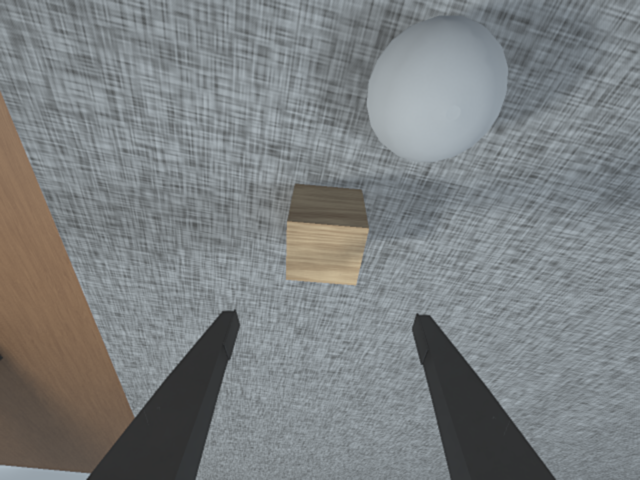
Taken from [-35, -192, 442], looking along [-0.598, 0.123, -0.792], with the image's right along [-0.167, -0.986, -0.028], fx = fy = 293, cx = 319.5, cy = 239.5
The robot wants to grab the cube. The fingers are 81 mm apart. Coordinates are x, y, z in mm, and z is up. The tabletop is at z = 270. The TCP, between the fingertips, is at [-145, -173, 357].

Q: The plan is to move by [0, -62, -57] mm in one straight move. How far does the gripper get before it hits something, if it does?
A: About 64 mm
